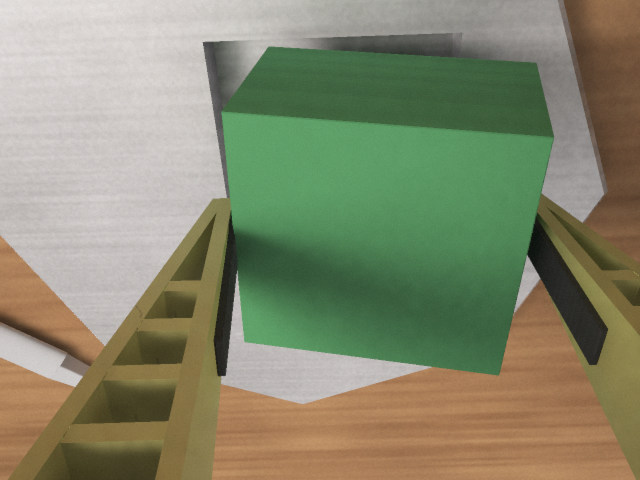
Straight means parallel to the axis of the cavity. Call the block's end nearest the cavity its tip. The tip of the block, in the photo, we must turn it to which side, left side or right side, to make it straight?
left
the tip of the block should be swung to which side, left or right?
left
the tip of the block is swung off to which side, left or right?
right
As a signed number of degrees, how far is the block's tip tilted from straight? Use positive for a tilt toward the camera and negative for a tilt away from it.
-2°
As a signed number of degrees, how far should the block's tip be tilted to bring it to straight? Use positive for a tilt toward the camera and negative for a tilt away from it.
+2°
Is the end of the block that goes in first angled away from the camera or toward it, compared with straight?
away
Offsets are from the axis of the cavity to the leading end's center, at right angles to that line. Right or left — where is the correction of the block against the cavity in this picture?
Left
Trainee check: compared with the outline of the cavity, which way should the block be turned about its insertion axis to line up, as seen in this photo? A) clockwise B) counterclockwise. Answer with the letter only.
B
